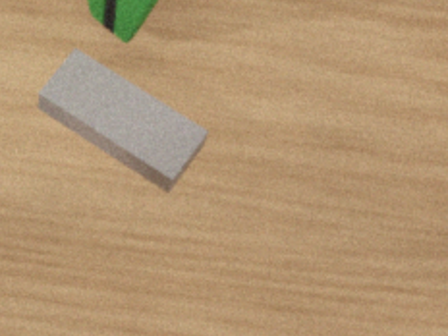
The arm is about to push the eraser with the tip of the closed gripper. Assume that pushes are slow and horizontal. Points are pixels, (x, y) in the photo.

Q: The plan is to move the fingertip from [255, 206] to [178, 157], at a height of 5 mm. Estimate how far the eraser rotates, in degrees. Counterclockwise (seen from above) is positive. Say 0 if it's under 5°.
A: 0
